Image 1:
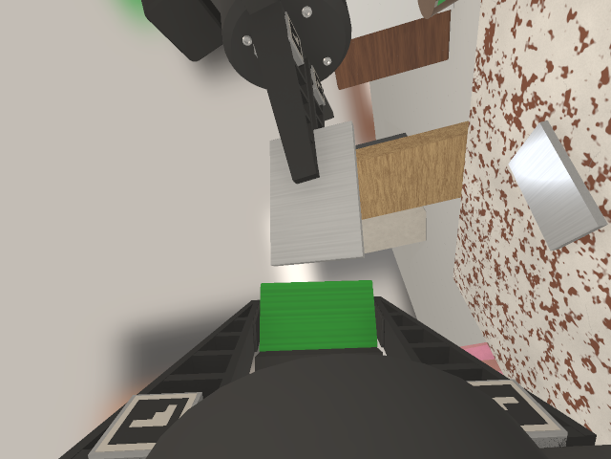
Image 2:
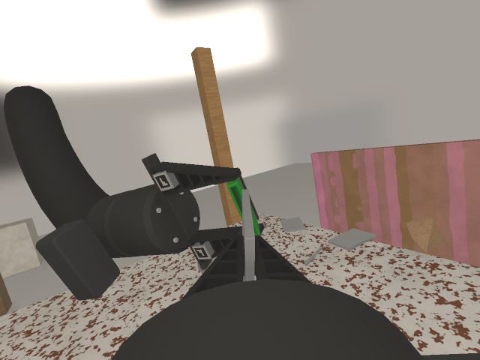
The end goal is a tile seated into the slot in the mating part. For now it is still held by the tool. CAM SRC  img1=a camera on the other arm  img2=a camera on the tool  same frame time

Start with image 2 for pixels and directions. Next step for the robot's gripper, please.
Twist the tile 21.8 deg counterclockwise, as seen from its rear end. Then slide it straight in.

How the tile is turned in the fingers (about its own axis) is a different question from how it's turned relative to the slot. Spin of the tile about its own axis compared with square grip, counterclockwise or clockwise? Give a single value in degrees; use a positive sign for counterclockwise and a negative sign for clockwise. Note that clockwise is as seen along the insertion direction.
0.0
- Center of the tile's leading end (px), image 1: (315, 261)
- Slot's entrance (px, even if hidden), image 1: (316, 282)
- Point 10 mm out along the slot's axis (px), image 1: (315, 260)
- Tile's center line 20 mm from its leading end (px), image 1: (314, 220)
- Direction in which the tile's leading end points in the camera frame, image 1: [0.04, 0.97, -0.25]
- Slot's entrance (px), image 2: (244, 211)
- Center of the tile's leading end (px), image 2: (245, 217)
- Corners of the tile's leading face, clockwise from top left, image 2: (242, 189), (248, 189), (248, 243), (242, 243)
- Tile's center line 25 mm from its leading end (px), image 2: (246, 234)
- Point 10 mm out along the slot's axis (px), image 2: (245, 217)
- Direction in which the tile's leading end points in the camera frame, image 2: [-0.04, -0.29, 0.95]
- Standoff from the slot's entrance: 9.3 mm
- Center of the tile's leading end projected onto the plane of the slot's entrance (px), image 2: (244, 211)
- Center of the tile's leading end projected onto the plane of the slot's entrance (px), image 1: (316, 282)
